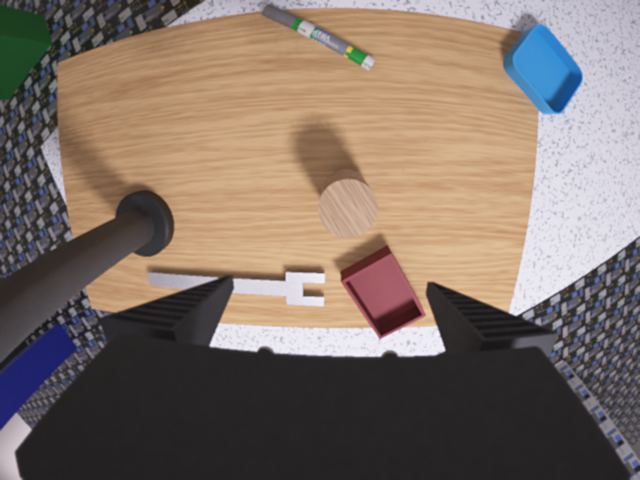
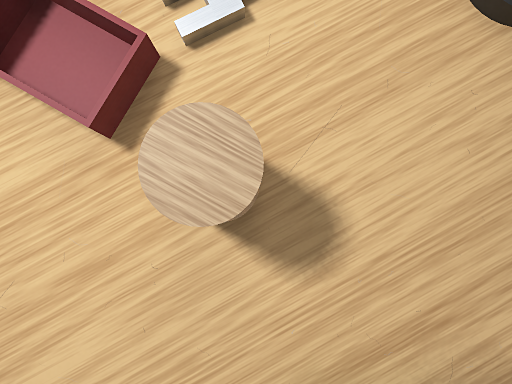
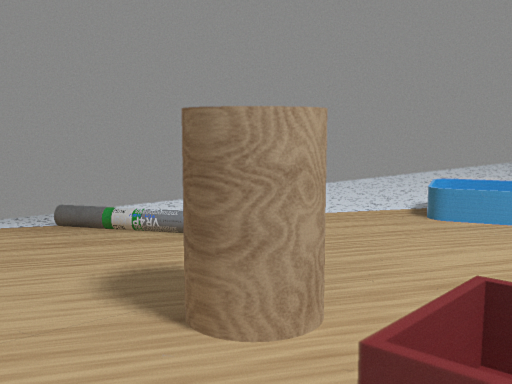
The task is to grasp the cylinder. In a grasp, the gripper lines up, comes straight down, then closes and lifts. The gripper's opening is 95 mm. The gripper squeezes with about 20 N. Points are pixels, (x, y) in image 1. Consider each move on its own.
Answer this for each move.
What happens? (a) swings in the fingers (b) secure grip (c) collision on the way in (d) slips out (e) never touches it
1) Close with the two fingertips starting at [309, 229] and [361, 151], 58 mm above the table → b
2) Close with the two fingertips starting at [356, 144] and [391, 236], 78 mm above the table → d
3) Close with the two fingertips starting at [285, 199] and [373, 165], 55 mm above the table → d
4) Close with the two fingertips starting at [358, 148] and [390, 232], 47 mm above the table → d
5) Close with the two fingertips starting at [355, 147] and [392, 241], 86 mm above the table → e
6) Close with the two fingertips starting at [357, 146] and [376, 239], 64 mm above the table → d
